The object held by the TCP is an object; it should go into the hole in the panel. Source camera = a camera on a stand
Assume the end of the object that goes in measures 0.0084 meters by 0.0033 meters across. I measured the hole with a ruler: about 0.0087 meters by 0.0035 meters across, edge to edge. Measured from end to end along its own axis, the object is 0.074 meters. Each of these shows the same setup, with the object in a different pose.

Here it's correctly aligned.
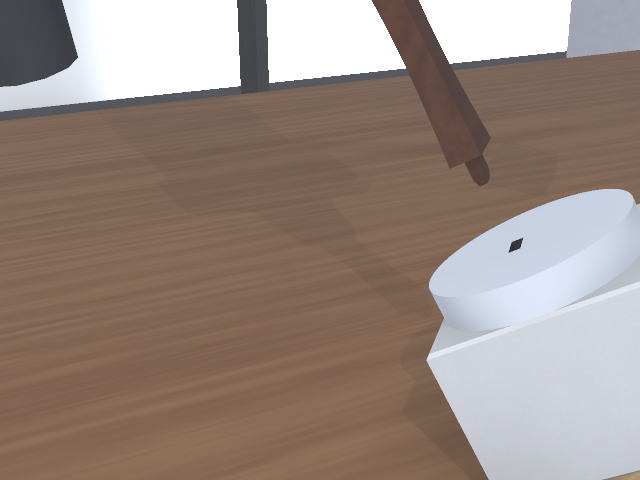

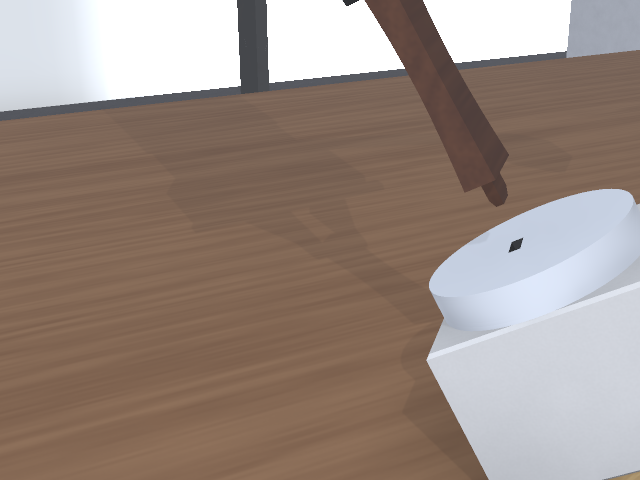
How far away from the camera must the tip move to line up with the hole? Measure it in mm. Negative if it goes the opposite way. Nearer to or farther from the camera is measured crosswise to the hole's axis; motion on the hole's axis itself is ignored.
+0.5
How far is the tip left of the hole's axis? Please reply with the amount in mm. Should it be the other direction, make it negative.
-1.8
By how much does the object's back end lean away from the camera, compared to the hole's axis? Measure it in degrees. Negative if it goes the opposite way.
-3
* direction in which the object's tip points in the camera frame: [0.50, 0.84, 0.21]

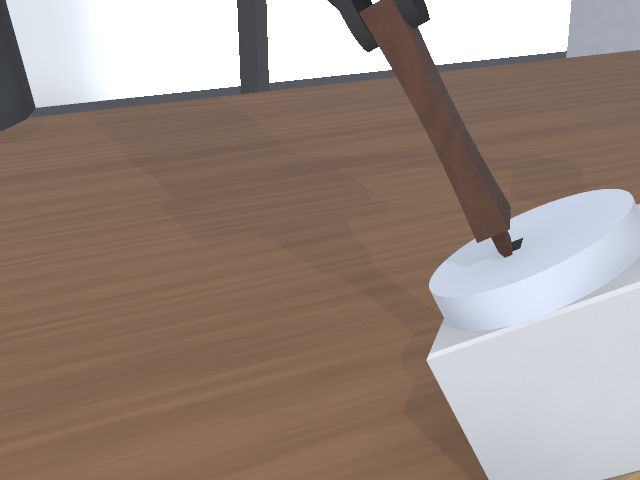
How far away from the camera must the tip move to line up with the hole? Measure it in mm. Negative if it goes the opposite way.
+4.4
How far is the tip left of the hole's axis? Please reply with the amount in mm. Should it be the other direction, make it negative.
+2.6
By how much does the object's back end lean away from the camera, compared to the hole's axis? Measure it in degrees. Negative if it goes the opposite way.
-2
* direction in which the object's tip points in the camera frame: [0.48, 0.85, 0.21]

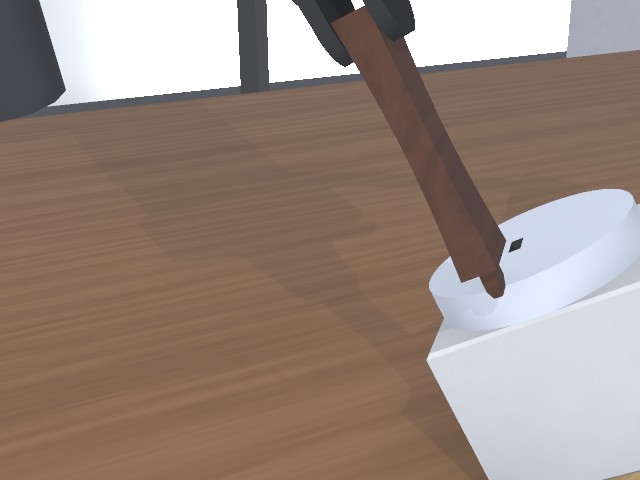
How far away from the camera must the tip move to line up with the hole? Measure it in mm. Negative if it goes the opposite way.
+31.8
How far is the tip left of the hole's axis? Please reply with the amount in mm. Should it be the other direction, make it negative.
+8.8
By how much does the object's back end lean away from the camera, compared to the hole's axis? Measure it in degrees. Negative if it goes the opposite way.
-1
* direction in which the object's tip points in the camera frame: [0.46, 0.87, 0.19]

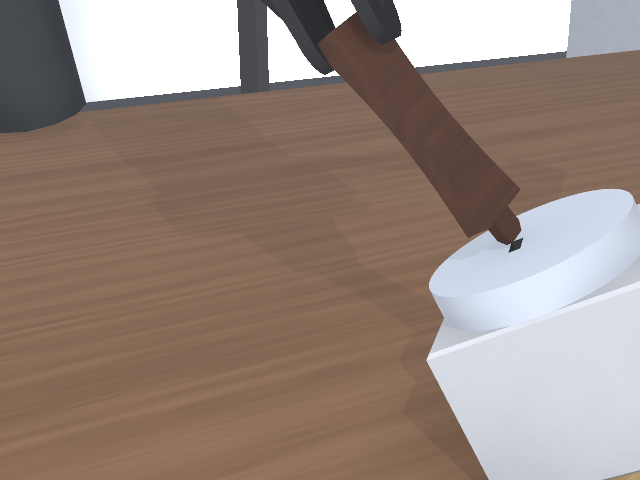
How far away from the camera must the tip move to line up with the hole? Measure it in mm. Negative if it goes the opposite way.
-2.0
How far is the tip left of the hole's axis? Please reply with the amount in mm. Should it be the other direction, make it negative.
-0.4
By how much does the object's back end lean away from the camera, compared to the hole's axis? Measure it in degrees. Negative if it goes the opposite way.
0
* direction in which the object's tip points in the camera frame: [0.64, 0.76, 0.13]

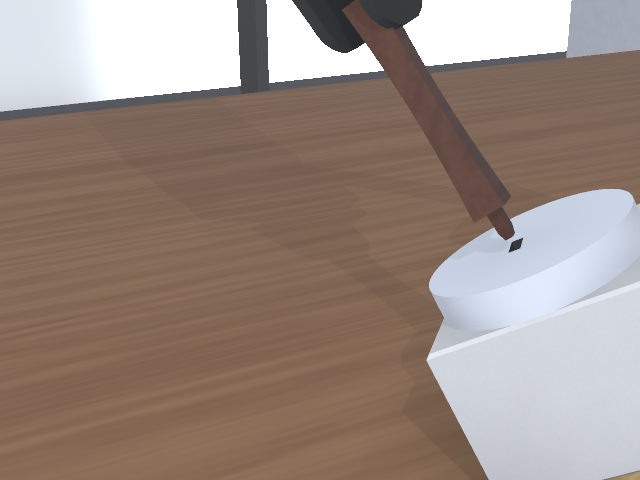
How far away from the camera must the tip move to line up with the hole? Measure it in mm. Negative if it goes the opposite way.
+3.1
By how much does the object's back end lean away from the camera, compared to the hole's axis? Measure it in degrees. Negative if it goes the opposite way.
+10
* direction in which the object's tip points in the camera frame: [0.53, 0.85, -0.01]

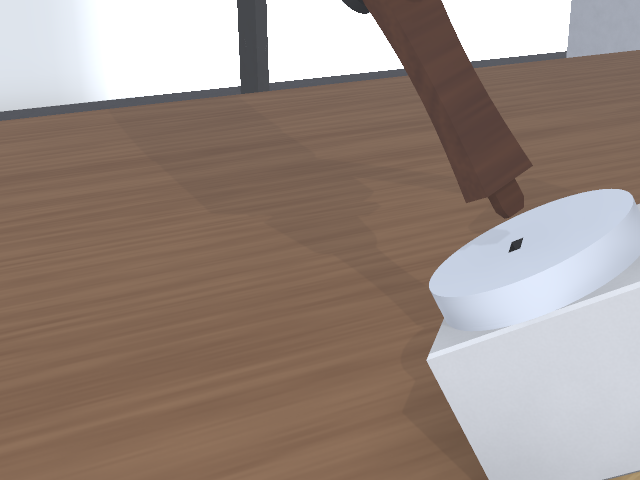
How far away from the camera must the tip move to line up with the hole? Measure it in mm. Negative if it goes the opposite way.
+2.3
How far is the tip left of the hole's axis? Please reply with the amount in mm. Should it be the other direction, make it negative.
-3.4
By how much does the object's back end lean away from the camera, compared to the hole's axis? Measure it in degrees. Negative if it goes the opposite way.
+3
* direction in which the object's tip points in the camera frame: [0.48, 0.87, 0.12]

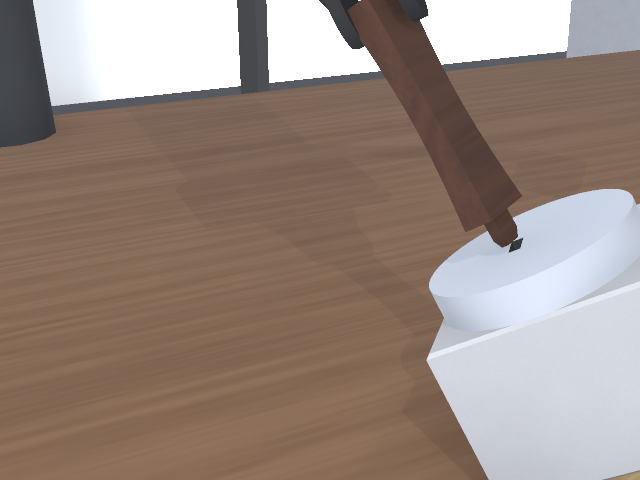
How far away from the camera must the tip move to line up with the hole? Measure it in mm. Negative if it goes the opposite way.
+3.7
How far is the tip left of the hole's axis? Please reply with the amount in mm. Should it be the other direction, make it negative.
+1.0
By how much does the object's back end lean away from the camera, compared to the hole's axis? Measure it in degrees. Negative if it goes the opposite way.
+7
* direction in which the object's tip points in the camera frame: [0.50, 0.87, 0.05]
